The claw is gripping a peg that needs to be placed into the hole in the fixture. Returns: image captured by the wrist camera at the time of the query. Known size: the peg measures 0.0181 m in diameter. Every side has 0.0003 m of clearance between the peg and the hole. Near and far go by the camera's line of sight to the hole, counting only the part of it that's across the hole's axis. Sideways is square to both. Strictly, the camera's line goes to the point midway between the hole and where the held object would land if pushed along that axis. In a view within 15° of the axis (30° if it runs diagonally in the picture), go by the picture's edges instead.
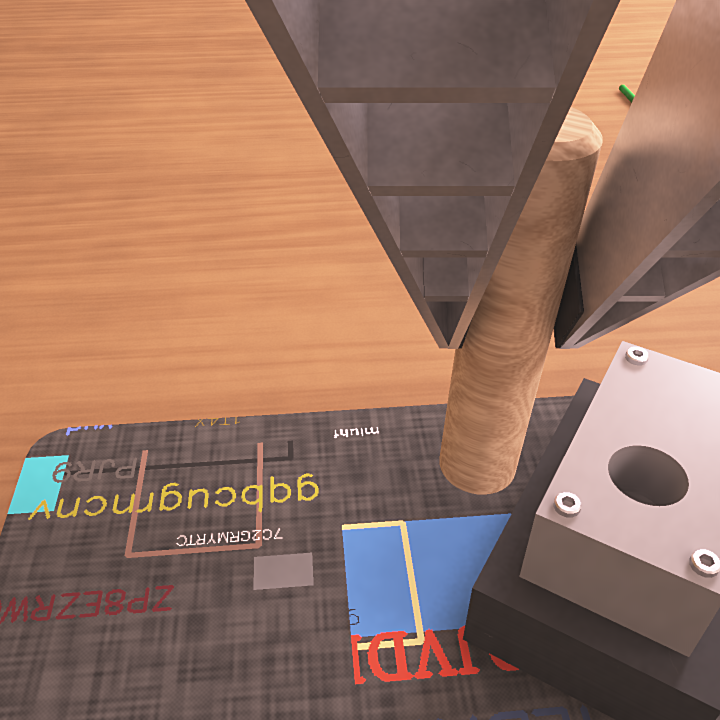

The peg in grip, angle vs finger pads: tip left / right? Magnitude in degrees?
left, 1°
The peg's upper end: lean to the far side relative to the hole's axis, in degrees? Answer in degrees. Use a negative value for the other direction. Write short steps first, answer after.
If it were straight, the peg would be seen about 41° from end-on
It's seen about 39° from end-on
Its upper end leans 41 - 39 = 2° to the near side, so its tip points to the far side
So: -2
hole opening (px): (647, 474)
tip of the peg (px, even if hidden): (476, 468)
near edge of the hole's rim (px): (643, 503)
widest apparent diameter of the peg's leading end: 60 px
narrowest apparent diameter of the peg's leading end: 46 px
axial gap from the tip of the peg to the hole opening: 1.3 mm
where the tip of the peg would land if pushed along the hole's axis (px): (475, 471)
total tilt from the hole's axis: 2°
